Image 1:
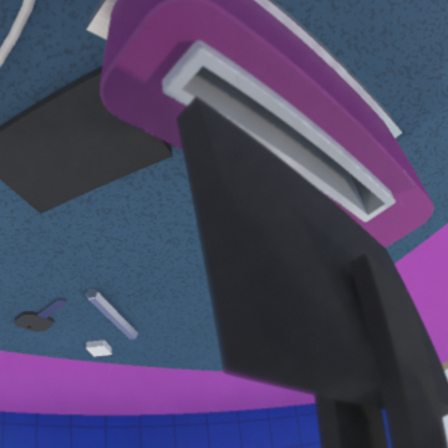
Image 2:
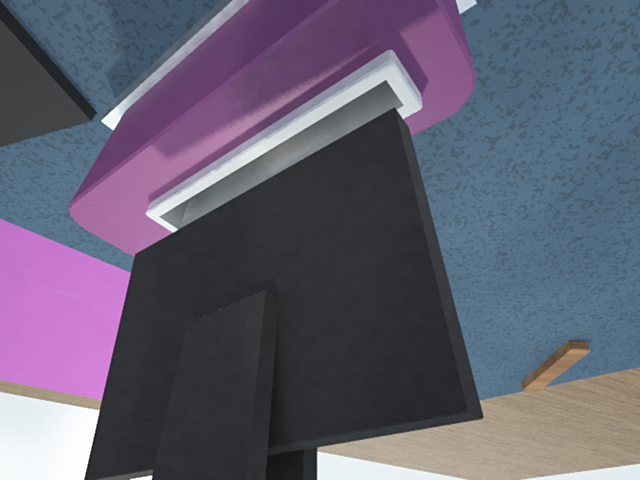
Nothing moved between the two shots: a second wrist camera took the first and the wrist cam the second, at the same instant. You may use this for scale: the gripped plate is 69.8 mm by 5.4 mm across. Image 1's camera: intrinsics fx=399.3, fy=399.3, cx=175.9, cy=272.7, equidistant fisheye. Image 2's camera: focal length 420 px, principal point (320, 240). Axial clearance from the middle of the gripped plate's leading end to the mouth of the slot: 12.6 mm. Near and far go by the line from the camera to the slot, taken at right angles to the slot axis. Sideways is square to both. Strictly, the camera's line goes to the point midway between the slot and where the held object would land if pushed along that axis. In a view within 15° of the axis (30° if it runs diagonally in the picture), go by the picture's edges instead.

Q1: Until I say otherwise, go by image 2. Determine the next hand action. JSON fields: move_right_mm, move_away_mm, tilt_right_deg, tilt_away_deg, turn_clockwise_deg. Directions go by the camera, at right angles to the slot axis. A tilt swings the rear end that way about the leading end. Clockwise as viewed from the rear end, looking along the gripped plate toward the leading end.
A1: {"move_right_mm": 0.7, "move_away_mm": 3.5, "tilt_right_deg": -8, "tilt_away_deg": -1, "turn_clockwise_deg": -2}
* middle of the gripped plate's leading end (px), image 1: (308, 195)
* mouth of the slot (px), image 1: (308, 155)
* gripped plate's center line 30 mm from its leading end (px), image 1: (359, 307)
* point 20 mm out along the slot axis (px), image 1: (333, 219)
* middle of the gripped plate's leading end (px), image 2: (250, 200)
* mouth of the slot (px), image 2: (260, 170)
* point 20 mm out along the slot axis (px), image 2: (244, 238)
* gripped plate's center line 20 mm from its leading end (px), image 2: (245, 285)
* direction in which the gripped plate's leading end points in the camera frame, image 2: [-0.05, -0.82, 0.56]
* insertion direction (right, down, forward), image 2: [0.08, -0.79, 0.61]
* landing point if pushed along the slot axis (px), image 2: (260, 159)
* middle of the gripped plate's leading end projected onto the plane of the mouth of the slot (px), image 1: (294, 157)
